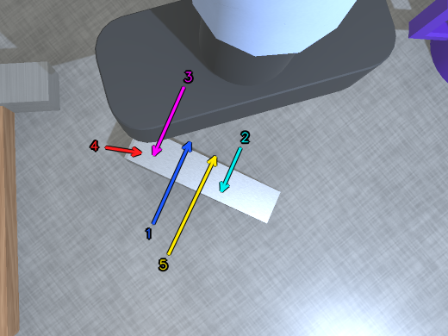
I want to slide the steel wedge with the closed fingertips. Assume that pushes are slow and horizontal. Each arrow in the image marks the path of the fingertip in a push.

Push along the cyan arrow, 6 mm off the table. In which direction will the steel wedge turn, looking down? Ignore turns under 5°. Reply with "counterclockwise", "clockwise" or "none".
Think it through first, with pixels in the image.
The push goes from (240, 148) to (221, 190).
In the image, it goes mostly down.
The center of mass is at (186, 167).
The push's line passes right of the center of mass.
Pushing down, right of the center of mass, turns it clockwise.
Answer: clockwise
